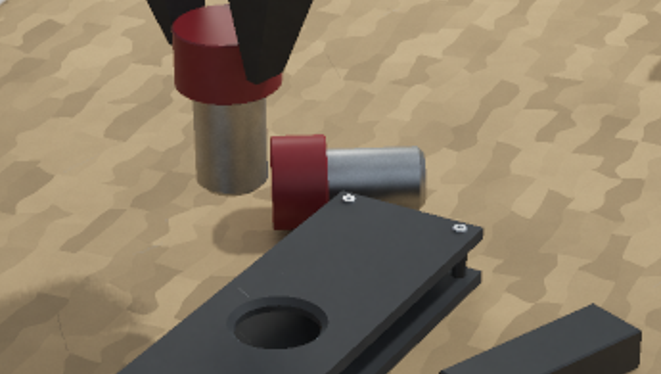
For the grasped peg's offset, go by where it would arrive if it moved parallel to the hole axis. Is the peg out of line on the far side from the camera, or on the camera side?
On the far side from the camera, 33.6 mm.

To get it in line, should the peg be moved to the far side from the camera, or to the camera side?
To the camera side, 33.6 mm.

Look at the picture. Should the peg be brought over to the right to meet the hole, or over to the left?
right

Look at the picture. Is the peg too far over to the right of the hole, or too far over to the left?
left
